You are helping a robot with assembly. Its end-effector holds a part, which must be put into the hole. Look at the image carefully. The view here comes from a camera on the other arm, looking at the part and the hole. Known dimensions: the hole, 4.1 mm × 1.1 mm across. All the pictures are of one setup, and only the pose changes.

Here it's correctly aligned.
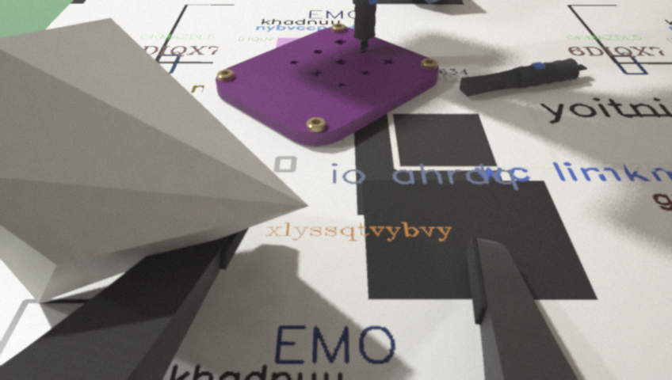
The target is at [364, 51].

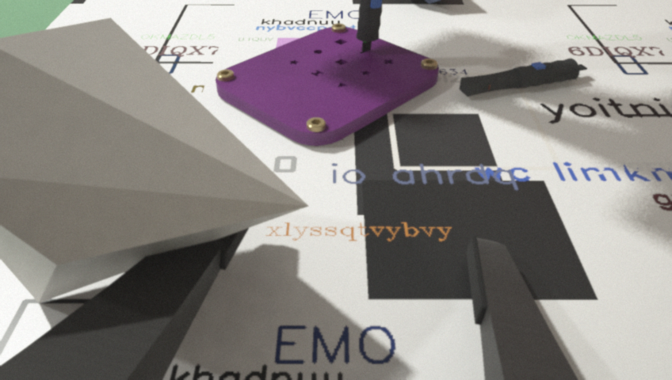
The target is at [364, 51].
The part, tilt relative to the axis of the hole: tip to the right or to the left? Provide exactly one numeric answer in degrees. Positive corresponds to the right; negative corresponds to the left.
-4
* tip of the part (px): [366, 50]
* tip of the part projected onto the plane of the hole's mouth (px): [366, 50]
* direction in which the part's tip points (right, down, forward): [-0.06, 0.74, 0.66]

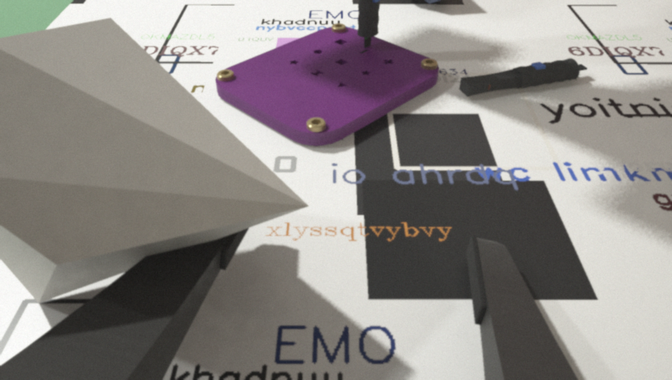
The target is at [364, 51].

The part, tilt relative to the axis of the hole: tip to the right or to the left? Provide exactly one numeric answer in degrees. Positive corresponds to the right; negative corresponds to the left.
0
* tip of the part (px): [367, 46]
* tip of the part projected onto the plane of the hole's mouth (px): [367, 46]
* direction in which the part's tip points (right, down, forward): [0.00, 0.78, 0.63]

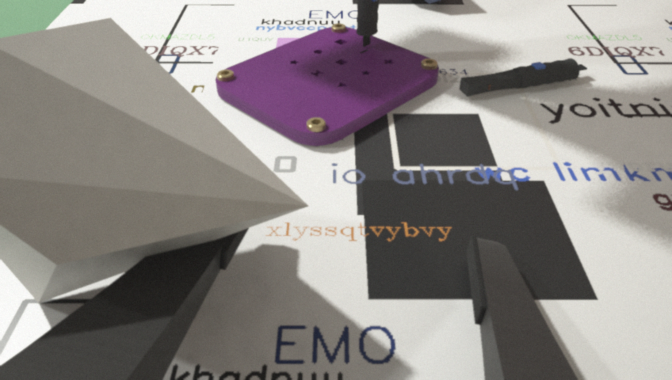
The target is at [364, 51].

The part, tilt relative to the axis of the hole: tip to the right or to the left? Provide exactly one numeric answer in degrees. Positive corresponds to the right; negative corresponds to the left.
0
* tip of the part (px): [366, 45]
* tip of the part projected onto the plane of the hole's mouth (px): [366, 47]
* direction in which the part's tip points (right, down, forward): [0.00, 0.78, 0.63]

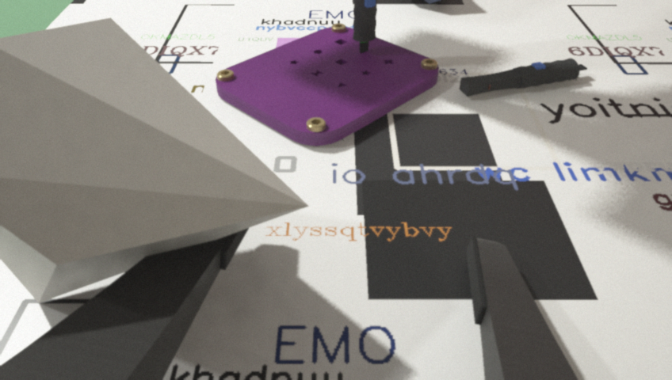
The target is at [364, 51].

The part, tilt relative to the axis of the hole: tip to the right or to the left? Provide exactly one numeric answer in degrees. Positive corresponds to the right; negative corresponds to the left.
0
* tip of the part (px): [363, 51]
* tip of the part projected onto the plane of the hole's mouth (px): [363, 51]
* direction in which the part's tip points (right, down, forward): [0.00, 0.77, 0.63]

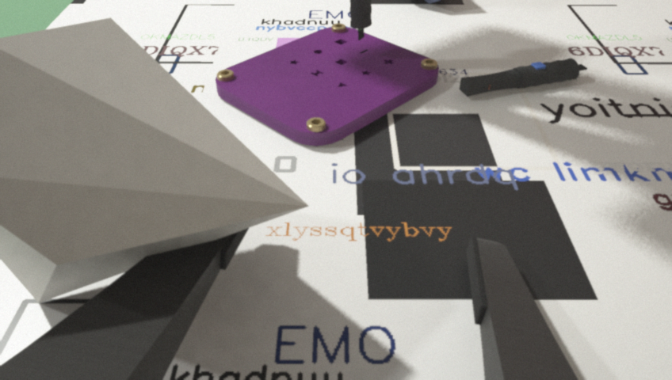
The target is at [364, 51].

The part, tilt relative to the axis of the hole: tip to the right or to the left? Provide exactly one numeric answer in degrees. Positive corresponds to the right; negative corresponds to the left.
2
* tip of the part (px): [361, 38]
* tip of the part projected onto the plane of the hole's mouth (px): [360, 55]
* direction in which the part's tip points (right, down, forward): [0.04, 0.78, 0.62]

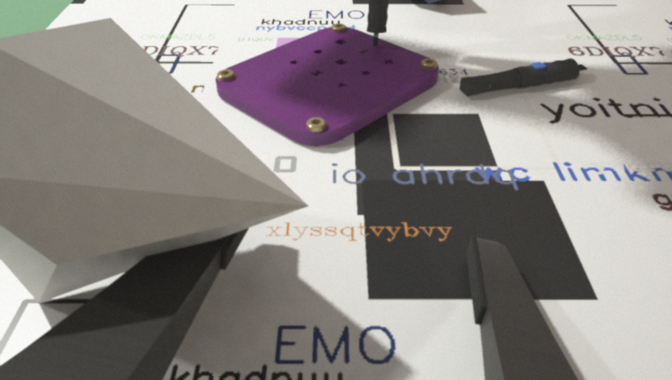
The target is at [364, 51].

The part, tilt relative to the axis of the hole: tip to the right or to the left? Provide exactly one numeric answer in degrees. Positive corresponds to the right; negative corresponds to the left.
-2
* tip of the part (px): [375, 46]
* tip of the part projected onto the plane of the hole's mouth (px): [375, 47]
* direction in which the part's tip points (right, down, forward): [-0.05, 0.90, 0.43]

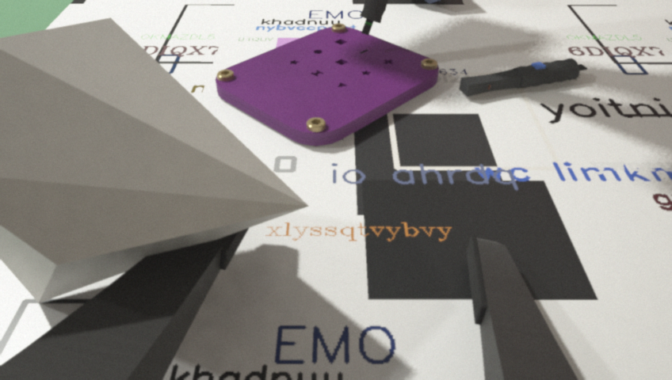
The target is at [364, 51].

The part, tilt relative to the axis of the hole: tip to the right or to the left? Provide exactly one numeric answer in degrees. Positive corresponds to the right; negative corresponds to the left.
-19
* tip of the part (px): [364, 34]
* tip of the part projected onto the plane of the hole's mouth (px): [364, 51]
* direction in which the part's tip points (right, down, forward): [-0.34, 0.88, 0.32]
